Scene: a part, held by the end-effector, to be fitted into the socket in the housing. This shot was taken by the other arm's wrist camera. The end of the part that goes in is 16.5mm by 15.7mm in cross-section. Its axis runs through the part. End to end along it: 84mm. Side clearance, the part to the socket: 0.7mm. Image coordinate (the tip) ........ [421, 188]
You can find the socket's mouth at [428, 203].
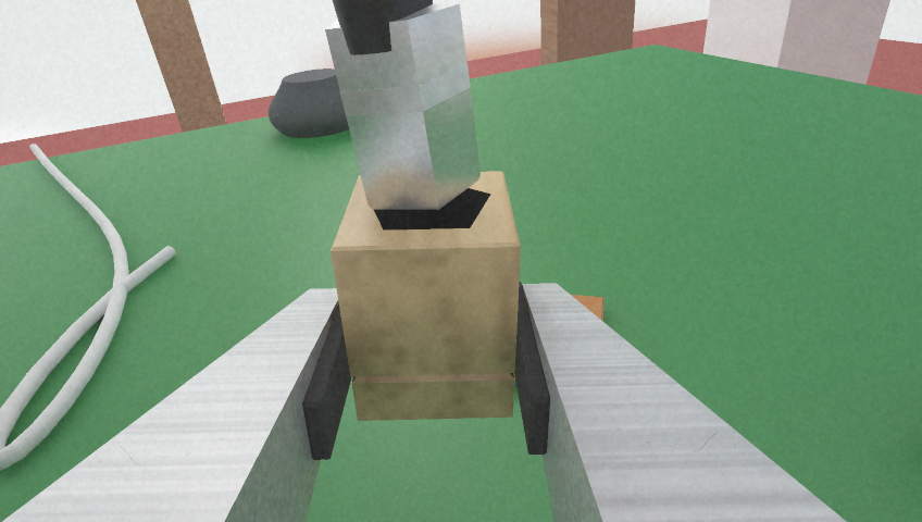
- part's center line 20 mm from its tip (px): [393, 40]
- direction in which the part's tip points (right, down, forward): [0.14, 0.85, 0.51]
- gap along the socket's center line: 1.7 mm
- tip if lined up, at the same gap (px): [428, 192]
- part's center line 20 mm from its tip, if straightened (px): [412, 39]
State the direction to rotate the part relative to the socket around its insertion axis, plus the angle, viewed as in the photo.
counterclockwise, 17°
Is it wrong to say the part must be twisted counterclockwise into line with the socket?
No
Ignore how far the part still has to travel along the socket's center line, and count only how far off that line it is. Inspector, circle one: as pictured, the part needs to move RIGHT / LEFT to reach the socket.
Right
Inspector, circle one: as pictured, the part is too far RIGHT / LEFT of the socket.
Left
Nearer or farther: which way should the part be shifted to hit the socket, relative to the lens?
Nearer
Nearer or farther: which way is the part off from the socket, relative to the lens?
Farther
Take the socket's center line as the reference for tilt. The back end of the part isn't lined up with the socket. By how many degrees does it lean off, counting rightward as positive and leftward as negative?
-7°
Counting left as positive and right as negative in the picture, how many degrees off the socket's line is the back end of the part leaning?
7°
